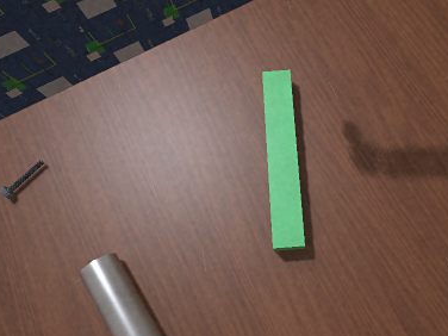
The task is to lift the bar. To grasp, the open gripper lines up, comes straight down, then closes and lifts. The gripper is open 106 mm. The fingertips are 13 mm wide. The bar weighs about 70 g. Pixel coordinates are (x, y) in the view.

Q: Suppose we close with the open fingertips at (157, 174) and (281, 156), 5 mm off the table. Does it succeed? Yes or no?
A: No
